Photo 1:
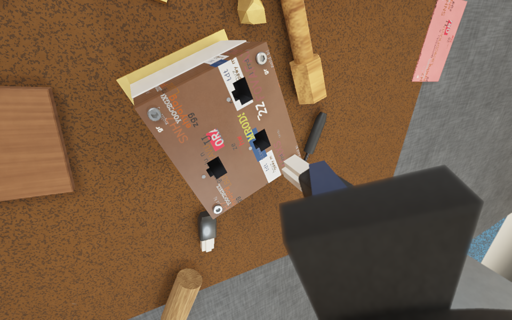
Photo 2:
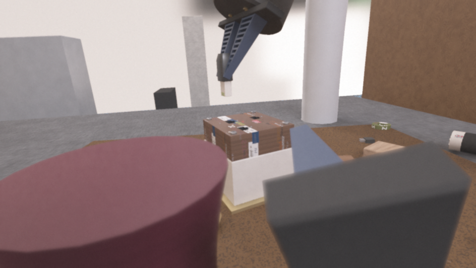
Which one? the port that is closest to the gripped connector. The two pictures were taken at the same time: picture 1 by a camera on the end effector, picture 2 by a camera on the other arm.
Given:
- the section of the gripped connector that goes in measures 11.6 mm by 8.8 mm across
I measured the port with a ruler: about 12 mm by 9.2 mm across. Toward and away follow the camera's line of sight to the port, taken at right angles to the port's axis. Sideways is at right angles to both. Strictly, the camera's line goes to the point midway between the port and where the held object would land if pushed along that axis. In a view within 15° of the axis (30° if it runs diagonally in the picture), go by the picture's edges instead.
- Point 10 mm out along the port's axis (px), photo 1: [271, 146]
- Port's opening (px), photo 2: [229, 121]
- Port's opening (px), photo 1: [262, 140]
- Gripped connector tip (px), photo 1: [291, 166]
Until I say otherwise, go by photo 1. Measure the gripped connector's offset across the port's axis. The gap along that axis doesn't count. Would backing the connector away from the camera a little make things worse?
Yes
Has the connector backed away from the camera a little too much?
Yes
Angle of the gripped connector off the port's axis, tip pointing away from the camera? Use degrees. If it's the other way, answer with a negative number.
0
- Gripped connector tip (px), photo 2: [226, 95]
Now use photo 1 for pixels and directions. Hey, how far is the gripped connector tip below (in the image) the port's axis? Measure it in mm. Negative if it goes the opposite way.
2
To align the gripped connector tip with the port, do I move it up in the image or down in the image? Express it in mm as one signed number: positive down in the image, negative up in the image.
-2
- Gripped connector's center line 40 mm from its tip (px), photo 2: [223, 54]
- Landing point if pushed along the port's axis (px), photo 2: [227, 121]
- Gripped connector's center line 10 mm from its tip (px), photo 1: [304, 176]
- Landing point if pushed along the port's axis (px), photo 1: [265, 147]
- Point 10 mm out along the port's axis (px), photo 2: [229, 112]
